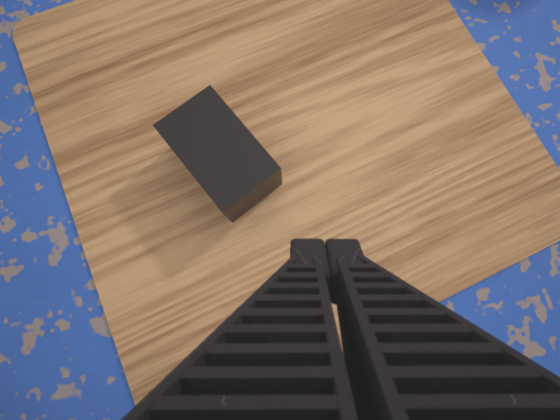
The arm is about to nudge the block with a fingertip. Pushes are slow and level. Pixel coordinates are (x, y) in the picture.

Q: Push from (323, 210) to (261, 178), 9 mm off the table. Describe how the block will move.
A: It slides along with almost no turn.
